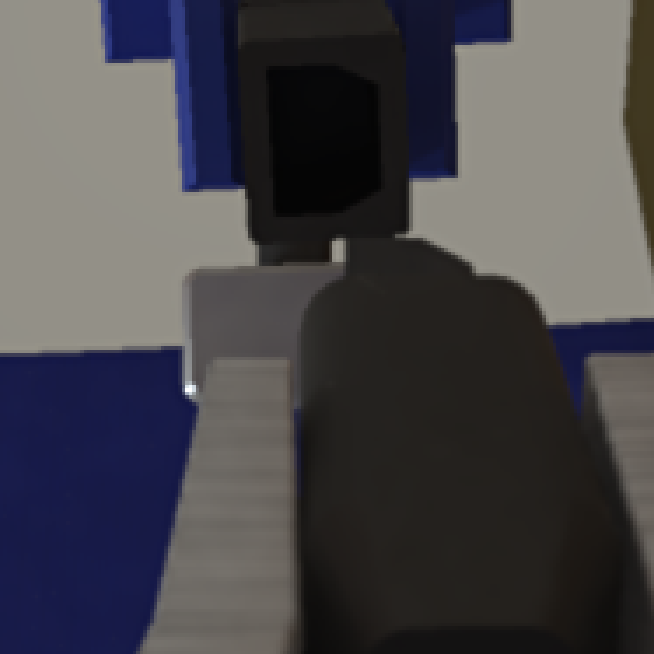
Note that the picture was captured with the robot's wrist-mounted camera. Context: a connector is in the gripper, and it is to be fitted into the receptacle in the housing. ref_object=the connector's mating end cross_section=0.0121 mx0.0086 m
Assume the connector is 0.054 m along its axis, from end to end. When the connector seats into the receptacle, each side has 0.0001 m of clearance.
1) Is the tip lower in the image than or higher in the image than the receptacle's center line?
Lower
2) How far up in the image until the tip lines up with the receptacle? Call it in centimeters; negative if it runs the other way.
0.7
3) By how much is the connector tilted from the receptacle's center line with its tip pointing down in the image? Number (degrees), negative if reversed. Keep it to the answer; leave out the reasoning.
-2
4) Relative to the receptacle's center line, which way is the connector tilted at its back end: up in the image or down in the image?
Down
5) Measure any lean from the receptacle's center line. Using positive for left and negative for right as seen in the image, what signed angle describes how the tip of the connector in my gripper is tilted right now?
-2°
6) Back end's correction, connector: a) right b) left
a
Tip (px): (406, 322)
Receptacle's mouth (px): (325, 140)
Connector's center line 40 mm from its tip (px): (444, 592)
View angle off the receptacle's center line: 13 degrees
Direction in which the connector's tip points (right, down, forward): [0.03, -0.18, 0.98]
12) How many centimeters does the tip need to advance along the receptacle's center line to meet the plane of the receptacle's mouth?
Hard to tell when looking along the axis: probably 1.2 to 2.9 cm. A side view would settle it.
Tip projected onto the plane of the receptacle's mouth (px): (380, 219)
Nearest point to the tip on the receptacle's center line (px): (341, 228)
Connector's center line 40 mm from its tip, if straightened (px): (469, 571)
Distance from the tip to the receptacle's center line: 0.8 cm
